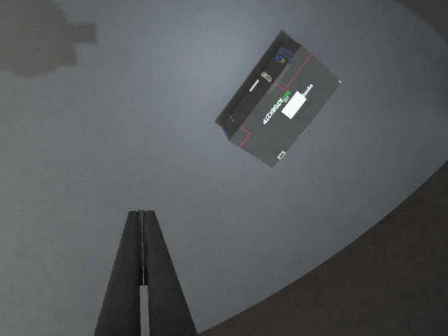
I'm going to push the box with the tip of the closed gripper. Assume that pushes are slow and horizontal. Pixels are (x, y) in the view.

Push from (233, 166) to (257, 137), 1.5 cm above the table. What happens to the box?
It slides along with almost no turn.
